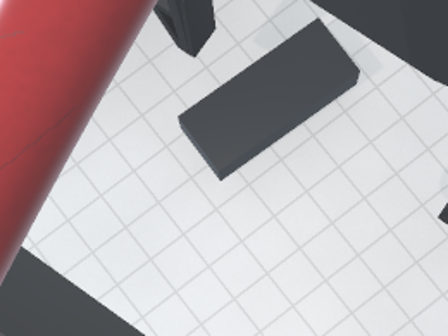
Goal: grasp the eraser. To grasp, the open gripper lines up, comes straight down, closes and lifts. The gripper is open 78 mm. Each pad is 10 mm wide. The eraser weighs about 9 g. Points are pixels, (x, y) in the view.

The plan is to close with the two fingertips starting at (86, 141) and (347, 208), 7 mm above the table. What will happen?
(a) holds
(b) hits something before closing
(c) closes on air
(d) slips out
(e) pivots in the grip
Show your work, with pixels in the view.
Way in: clear.
The fingers overlap it by 4 mm from their tips.
They meet a corner or a slope.
That's too steep for friction to hold.
Answer: d
